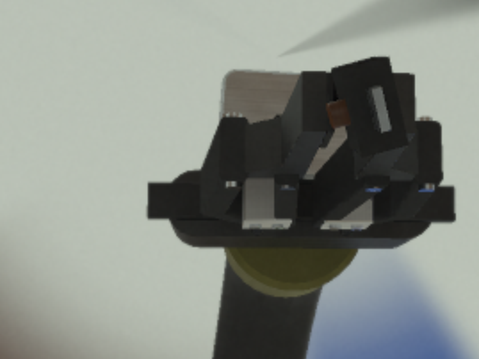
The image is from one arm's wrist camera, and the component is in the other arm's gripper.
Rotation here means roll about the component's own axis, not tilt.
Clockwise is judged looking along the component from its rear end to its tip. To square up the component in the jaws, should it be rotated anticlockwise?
Yes
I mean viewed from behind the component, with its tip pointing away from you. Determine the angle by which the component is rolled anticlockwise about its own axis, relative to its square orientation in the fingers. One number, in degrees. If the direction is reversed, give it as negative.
-16.4
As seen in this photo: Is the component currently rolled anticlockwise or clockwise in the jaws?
Anticlockwise
